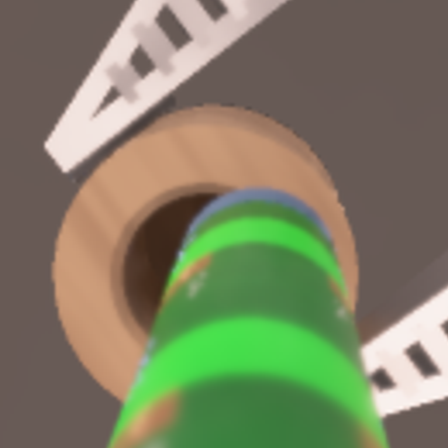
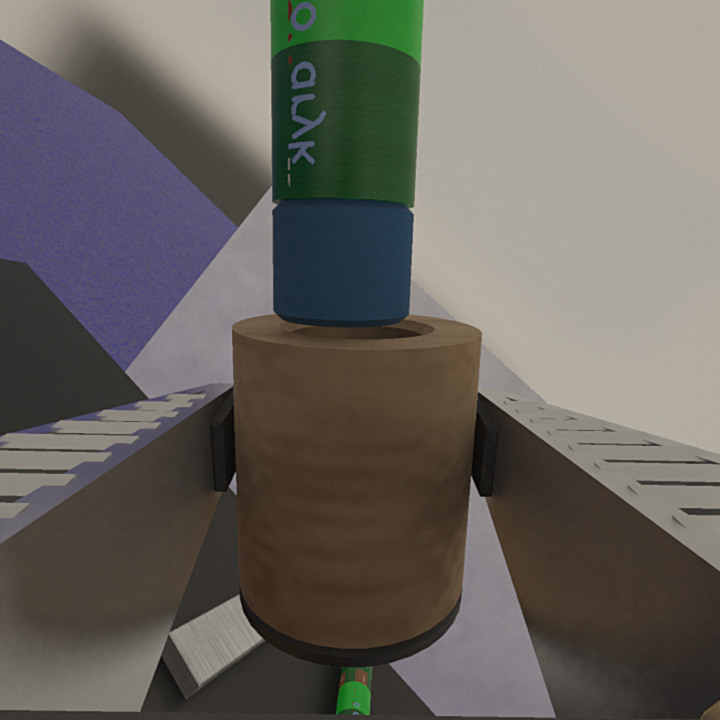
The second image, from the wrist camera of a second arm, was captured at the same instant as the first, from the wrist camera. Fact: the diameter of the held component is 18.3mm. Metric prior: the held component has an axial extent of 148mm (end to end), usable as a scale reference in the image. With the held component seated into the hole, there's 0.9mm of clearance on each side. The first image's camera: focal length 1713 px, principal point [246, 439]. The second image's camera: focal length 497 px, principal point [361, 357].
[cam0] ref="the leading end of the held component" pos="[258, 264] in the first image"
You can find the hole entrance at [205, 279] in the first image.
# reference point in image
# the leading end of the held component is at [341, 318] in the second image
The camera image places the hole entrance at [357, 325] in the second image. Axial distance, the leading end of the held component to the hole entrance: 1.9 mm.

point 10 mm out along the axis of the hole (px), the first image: [202, 292]
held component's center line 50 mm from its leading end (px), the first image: [254, 346]
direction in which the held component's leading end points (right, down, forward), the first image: [0.01, -0.25, 0.97]
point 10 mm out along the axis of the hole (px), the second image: [359, 257]
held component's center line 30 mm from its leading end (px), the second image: [346, 76]
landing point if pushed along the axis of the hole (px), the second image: [341, 332]
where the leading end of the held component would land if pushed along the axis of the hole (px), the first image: [258, 261]
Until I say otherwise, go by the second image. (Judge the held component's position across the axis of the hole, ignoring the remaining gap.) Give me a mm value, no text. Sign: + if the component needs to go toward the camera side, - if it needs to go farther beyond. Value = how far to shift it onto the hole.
-6
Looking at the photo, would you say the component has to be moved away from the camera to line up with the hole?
Yes
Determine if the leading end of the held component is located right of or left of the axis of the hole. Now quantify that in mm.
left, 2 mm
